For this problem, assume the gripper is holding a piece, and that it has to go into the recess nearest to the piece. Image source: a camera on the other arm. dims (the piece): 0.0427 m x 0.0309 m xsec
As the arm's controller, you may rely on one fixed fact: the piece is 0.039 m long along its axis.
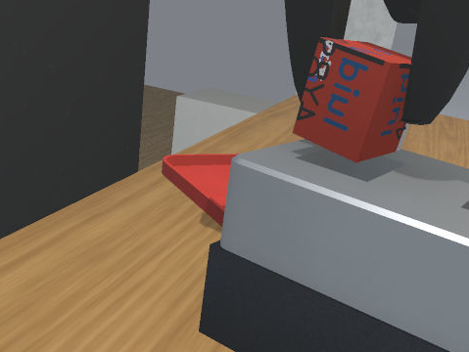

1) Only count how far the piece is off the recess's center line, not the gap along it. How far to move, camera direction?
6.1 mm toward the camera.
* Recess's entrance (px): (353, 161)
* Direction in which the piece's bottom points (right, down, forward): [-0.26, 0.87, 0.43]

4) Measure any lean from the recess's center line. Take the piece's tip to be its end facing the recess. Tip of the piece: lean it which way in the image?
Right

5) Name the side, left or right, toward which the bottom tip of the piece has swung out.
left
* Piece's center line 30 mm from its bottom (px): (371, 72)

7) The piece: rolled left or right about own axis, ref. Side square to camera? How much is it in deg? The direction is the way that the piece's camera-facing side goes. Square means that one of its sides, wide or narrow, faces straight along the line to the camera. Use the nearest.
Left, 24.1°

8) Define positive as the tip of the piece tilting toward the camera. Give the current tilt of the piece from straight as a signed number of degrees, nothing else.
-2.4

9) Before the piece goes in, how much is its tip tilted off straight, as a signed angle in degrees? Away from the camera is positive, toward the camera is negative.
+2.4°
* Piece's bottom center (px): (348, 142)
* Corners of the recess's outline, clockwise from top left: (294, 157), (342, 144), (407, 164), (367, 182)
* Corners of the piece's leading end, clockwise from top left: (292, 132), (341, 125), (399, 150), (356, 163)
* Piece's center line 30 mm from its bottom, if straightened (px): (364, 70)

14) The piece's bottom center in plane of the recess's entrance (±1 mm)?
No
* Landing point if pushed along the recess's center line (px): (345, 155)
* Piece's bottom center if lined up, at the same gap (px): (356, 147)
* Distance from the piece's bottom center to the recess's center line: 7.2 mm
